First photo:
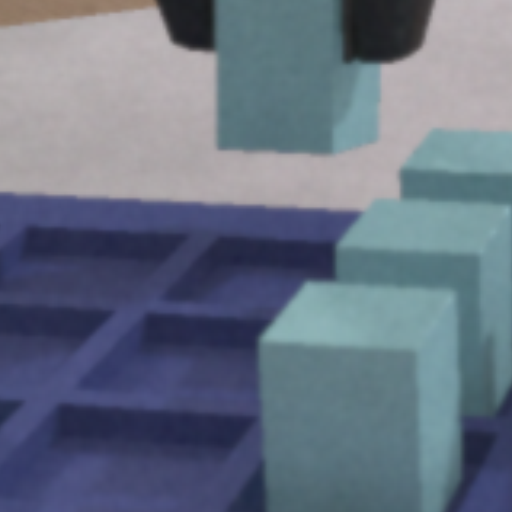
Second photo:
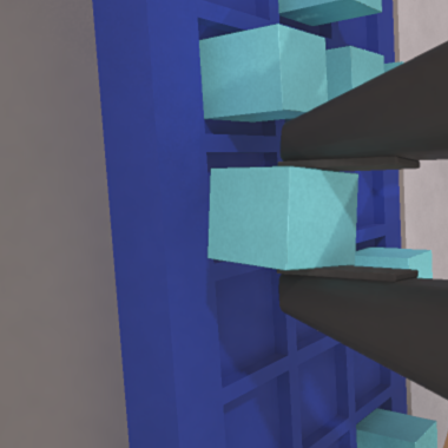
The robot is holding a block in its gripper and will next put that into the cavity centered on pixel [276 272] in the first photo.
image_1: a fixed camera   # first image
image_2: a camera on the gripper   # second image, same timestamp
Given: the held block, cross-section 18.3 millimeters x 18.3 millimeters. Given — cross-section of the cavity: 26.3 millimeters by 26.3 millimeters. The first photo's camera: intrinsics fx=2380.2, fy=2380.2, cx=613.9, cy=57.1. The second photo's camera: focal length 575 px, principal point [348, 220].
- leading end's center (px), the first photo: [299, 145]
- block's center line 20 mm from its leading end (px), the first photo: [299, 11]
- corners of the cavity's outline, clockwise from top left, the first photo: [218, 236], [388, 245], [338, 311], [156, 300]
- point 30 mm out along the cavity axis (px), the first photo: [265, 72]
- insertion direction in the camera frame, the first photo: [0.01, 0.96, 0.28]
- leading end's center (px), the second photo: [245, 214]
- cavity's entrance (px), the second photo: [247, 204]
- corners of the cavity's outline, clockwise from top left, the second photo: [206, 152], [277, 151], [282, 247], [213, 263]
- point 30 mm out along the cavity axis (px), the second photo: [348, 203]
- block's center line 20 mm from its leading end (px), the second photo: [308, 218]
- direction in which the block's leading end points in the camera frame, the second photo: [-0.74, -0.05, 0.67]
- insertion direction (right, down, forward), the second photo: [-0.85, -0.01, 0.52]
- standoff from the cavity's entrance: 14 mm
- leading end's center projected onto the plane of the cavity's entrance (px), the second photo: [199, 213]
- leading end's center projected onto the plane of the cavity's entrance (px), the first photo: [303, 232]
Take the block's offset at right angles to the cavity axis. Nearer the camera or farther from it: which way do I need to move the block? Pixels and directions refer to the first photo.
Nearer the camera.
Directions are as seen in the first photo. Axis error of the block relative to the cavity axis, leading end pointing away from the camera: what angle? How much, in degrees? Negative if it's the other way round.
-11
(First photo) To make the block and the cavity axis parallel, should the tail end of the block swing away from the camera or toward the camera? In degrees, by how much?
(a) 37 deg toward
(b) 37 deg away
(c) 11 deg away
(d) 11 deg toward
d
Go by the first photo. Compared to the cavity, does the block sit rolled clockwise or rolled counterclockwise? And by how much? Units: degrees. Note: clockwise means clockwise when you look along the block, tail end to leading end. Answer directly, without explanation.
clockwise, 6 deg
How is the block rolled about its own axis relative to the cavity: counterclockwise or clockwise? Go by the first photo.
clockwise
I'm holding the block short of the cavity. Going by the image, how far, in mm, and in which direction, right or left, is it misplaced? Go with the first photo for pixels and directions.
4 mm, right
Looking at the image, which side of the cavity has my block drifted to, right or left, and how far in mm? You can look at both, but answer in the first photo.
Right, 4 mm
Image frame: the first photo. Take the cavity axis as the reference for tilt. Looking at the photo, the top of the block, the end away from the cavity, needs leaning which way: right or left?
left
